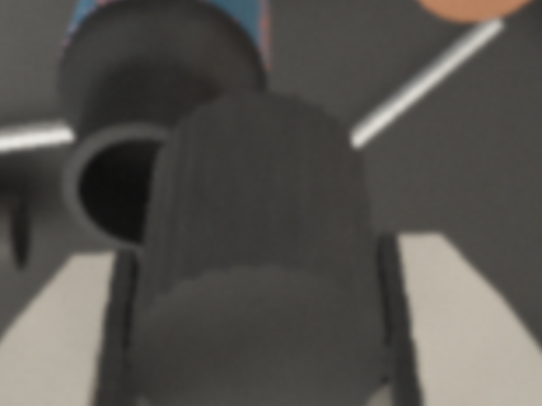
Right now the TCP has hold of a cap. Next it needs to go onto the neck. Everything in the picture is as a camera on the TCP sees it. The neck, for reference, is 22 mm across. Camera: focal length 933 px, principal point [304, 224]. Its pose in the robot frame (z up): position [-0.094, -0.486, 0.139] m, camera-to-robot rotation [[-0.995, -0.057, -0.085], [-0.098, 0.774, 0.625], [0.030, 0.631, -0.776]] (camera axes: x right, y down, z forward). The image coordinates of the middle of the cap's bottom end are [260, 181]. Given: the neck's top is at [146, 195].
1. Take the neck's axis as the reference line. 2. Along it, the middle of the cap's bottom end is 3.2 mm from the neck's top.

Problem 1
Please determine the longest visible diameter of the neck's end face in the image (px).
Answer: 162

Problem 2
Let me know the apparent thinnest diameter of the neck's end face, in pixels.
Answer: 126

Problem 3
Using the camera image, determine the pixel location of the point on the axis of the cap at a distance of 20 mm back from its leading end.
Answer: [259, 289]

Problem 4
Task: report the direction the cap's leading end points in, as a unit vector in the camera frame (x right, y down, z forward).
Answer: [-0.03, -0.63, 0.78]

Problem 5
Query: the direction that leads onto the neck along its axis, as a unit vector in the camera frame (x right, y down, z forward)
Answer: [-0.03, -0.63, 0.78]

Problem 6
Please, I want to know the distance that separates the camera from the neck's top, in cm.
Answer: 12.4 cm

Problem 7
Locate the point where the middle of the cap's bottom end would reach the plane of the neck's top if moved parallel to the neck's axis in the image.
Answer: [260, 166]

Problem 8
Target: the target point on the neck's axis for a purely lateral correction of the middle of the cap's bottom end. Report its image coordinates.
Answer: [144, 210]

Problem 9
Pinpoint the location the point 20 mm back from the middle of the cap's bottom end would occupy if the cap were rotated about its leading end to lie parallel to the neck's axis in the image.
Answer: [259, 289]

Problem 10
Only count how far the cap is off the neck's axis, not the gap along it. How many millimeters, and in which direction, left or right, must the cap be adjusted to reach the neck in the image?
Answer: 14 mm, left

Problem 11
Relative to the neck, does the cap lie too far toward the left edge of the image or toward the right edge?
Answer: It lies too far toward the right edge.

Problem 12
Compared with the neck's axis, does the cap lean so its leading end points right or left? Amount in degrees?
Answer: 0°

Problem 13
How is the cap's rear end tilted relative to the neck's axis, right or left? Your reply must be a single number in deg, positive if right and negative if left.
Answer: 0

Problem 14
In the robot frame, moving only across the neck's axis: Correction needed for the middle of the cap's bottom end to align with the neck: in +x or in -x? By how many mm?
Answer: 15 mm +x

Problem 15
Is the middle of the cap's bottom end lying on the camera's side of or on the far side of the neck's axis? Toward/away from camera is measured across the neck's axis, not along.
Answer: camera's side

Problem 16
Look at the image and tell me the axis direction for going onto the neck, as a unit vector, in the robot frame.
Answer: [0.00, 0.00, -1.00]

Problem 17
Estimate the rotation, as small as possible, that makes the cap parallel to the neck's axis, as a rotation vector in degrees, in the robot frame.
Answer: [0, 0, 0]

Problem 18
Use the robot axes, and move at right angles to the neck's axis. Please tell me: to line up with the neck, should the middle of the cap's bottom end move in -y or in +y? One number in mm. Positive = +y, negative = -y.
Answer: 6
